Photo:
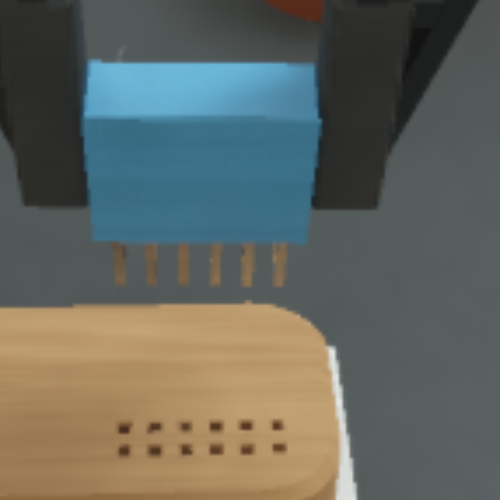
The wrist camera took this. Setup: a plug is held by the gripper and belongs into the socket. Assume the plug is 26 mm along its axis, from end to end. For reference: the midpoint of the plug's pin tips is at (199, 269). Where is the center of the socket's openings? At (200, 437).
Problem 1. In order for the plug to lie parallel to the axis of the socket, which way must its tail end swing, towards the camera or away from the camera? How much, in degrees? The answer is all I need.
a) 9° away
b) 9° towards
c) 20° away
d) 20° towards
a
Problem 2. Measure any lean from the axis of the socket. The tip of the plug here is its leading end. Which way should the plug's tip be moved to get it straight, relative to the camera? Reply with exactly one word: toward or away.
toward
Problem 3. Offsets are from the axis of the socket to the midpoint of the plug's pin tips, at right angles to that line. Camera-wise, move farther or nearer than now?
Nearer
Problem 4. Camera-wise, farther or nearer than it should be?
Farther
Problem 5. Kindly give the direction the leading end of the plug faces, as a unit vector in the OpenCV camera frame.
[0.00, 0.60, 0.80]
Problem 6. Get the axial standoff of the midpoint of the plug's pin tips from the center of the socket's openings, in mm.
15
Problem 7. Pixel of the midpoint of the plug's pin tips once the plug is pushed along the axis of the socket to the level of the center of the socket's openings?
(201, 366)
